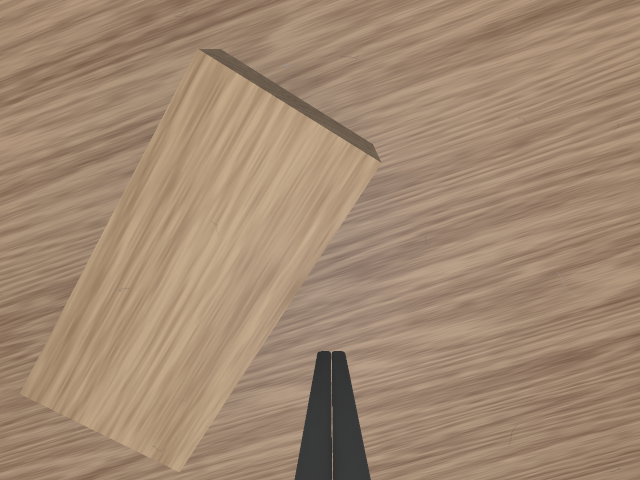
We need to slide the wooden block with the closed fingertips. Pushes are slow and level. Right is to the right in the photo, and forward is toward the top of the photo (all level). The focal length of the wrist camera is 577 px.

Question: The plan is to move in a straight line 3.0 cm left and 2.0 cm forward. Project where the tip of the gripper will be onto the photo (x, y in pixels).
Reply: (219, 292)

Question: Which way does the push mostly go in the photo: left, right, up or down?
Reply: left

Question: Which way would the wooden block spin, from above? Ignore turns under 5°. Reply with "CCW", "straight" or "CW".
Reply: straight
